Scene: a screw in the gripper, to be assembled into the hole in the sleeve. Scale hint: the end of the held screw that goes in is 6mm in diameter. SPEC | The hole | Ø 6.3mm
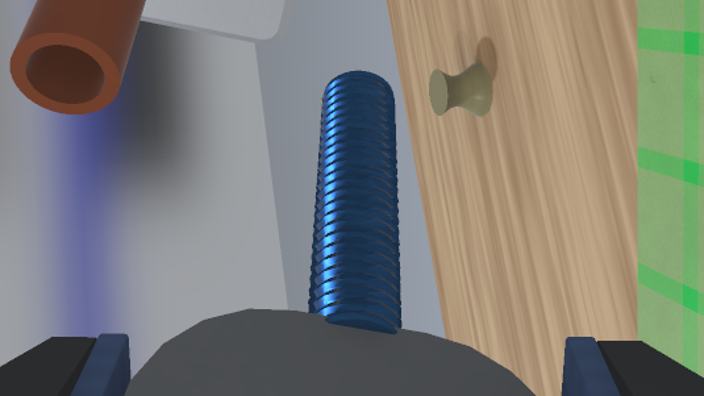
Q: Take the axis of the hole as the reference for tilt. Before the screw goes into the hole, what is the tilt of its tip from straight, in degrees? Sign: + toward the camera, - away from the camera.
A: -2°
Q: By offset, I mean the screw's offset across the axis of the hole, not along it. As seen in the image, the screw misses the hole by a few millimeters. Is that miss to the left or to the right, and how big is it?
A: To the right, 23.4 mm
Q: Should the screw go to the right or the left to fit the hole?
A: It should go to the left.
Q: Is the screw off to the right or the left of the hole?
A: It's off to the right.
